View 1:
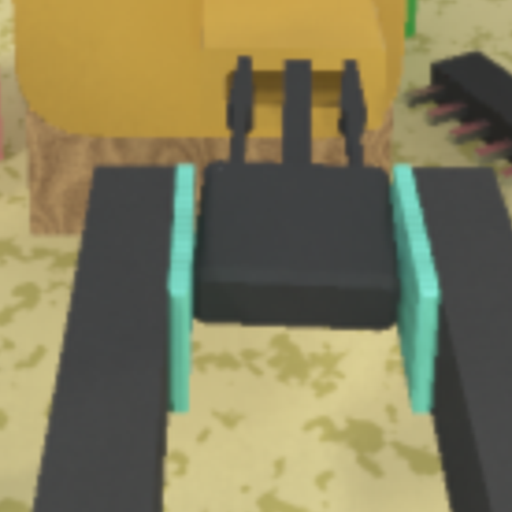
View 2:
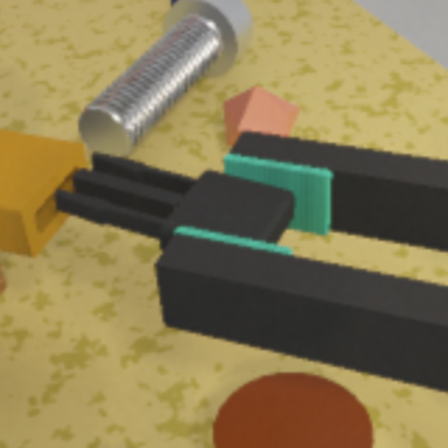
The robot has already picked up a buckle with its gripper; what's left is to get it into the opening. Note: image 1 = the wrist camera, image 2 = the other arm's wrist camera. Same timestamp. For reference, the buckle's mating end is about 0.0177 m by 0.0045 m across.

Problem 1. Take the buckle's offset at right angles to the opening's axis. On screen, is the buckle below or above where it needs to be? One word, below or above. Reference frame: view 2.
above
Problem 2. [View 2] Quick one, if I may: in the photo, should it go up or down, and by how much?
Down, 4.5 mm
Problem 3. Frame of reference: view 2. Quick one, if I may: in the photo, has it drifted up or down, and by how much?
Up, 4.5 mm
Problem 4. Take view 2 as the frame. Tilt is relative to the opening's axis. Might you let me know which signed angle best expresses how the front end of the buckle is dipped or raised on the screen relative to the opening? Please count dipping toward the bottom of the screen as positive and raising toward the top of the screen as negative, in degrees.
-4.5°
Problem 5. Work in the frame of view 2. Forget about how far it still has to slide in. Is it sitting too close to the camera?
Yes
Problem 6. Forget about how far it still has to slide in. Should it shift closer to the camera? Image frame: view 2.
No
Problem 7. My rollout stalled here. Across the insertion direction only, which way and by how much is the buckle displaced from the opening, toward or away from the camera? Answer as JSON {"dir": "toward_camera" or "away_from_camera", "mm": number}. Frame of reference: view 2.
{"dir": "toward_camera", "mm": 3.4}
